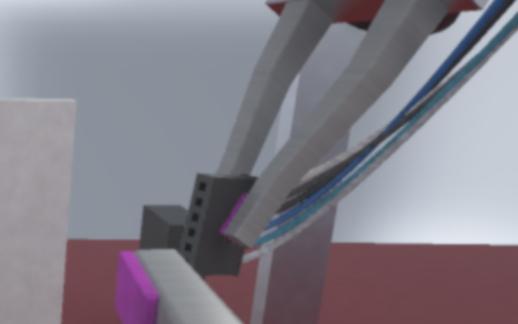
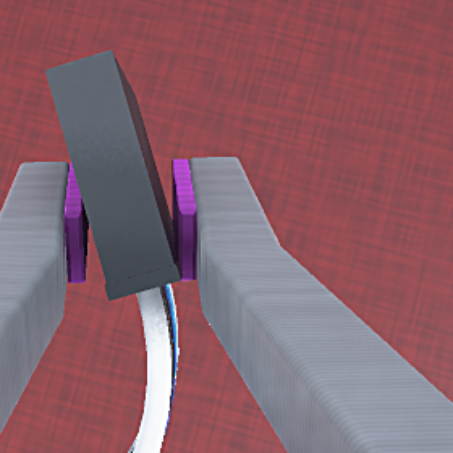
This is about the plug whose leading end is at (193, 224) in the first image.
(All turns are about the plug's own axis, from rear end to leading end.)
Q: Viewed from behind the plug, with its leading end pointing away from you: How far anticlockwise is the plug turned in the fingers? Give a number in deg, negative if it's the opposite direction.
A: +5
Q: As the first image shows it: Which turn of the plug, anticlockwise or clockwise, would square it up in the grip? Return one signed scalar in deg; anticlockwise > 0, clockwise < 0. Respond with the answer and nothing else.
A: +5
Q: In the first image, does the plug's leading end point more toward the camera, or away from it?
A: toward
